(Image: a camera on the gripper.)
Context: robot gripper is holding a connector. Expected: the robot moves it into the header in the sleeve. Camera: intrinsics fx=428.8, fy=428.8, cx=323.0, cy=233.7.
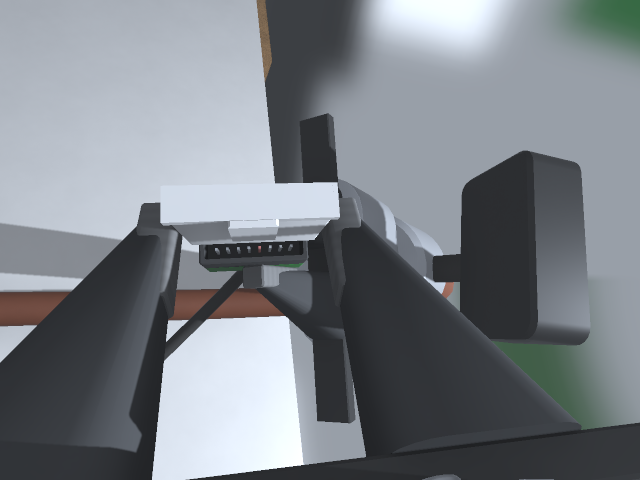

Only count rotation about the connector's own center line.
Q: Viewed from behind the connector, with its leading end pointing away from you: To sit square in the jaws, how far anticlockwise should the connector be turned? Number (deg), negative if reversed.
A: 0
